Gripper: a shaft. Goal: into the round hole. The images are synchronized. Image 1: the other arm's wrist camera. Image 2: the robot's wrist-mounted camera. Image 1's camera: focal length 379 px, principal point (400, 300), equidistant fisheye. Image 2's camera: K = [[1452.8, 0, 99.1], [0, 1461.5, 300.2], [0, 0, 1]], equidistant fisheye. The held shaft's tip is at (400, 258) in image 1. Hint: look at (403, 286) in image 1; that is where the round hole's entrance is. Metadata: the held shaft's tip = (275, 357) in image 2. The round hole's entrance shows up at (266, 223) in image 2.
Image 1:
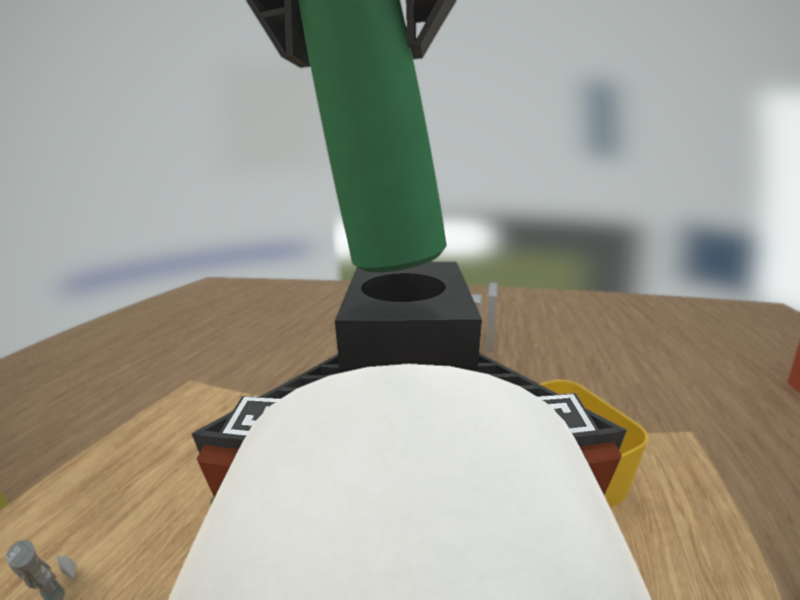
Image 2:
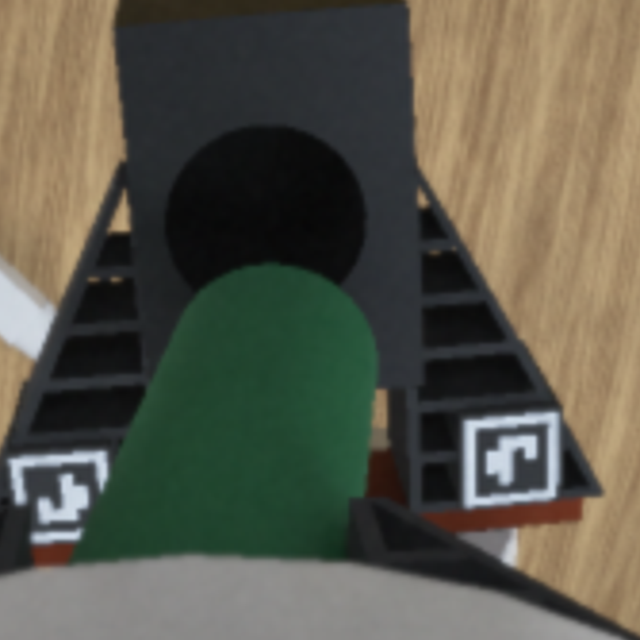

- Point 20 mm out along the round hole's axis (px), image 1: (402, 224)
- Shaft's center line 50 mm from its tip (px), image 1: (365, 79)
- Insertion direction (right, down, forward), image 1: [0.02, 0.93, 0.37]
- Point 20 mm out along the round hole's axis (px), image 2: (276, 273)
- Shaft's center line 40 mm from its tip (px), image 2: (235, 502)
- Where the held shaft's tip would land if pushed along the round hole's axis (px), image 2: (269, 320)
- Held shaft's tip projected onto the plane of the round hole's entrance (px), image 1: (401, 302)

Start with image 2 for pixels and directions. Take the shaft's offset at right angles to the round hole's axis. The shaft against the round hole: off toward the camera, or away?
away

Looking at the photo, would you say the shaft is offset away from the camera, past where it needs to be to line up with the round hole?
Yes

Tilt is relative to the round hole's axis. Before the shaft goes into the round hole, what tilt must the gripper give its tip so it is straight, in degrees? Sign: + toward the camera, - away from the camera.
+2°

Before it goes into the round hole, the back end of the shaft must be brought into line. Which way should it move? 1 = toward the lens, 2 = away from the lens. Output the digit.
2

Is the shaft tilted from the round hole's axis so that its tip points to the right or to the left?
Right

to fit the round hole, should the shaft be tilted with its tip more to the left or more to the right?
left

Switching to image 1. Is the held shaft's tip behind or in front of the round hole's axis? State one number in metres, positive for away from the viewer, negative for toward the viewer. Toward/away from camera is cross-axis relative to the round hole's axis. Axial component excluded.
-0.0139

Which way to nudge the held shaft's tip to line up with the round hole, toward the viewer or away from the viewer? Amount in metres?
Away, 0.0139 m

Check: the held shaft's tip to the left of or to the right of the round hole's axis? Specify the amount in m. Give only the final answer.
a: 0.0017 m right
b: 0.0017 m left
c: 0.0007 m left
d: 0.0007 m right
c

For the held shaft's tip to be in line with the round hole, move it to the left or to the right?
Right

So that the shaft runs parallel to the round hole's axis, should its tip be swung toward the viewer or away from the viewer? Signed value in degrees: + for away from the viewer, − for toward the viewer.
1
